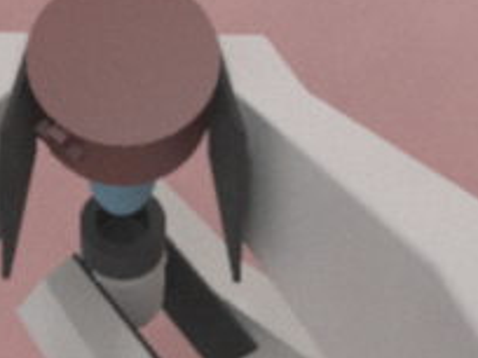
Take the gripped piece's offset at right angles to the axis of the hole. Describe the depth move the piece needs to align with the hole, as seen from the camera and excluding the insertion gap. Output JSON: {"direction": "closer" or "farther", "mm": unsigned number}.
{"direction": "closer", "mm": 2}
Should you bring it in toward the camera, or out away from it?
In toward the camera
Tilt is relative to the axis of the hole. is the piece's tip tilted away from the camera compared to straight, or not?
yes
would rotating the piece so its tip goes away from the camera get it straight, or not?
no
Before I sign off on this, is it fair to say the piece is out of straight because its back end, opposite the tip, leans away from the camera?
No
